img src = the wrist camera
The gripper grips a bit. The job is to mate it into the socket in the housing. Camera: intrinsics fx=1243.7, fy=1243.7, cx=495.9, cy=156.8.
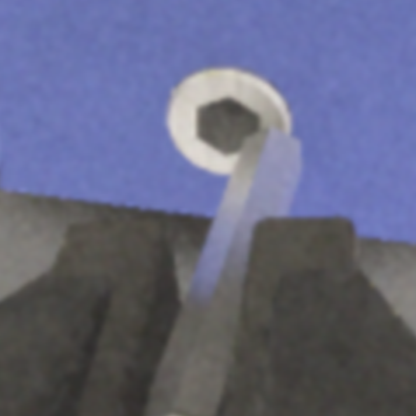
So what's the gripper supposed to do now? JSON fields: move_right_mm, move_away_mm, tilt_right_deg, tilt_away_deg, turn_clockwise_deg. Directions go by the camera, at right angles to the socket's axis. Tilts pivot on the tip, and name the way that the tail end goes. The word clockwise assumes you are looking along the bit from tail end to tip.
{"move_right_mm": -4.1, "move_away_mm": -0.9, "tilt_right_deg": 3, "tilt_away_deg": -2, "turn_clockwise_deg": 9}
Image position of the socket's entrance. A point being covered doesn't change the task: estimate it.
(227, 126)
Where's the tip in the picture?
(274, 150)
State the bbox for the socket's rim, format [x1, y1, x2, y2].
[195, 96, 260, 155]
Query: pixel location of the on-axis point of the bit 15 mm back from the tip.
(234, 268)
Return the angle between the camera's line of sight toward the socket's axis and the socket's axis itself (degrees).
34 degrees
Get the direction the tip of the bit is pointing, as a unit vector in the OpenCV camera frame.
[0.04, -0.56, 0.83]
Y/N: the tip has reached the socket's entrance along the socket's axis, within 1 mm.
Yes
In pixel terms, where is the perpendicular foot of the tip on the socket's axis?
(227, 128)
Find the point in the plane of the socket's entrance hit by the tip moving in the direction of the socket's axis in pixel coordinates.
(275, 148)
